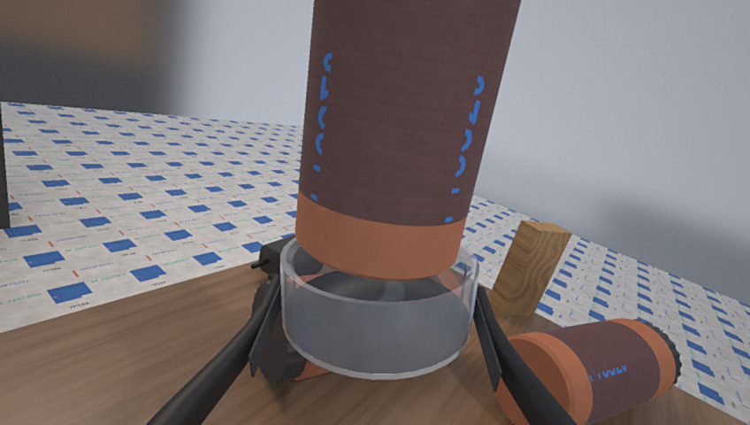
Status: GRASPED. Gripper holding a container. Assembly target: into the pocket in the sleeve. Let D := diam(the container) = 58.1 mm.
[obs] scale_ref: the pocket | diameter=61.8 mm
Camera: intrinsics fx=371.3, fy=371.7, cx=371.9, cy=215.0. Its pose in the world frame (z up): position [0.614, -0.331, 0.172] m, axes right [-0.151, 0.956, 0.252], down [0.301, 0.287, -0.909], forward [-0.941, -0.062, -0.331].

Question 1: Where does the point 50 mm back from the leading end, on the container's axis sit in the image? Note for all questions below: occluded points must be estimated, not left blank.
(399, 99)
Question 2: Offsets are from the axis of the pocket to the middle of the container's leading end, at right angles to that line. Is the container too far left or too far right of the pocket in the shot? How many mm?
Left, 2 mm
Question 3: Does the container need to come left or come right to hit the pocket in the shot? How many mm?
Right, 2 mm
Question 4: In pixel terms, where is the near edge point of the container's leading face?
(373, 279)
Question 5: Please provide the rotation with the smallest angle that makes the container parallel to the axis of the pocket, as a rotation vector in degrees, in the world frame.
[6, -1, 0]
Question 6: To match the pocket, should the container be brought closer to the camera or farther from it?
Closer
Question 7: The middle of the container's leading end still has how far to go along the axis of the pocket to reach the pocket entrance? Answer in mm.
3 mm
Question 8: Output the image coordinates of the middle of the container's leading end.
(375, 242)
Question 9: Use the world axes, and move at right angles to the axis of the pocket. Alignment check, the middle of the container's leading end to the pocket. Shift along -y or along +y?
+y
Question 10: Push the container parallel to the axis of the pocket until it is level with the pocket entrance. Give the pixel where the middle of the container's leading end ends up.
(375, 250)
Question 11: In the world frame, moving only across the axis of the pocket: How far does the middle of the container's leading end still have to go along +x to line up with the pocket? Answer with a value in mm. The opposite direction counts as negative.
2
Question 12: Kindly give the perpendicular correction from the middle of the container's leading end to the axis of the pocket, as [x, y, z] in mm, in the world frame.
[2.0, 1.8, 0.4]
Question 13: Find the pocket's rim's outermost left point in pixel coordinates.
(294, 248)
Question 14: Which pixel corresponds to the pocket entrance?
(379, 253)
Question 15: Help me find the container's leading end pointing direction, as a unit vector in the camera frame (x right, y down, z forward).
[-0.15, 0.93, 0.34]
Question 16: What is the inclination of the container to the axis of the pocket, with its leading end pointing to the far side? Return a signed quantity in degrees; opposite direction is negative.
2
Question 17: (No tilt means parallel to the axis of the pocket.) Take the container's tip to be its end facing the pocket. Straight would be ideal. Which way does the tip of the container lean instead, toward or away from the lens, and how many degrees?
Away from the lens, 2°
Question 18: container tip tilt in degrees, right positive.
-6
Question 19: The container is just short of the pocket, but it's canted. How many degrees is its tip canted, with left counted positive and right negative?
+6°
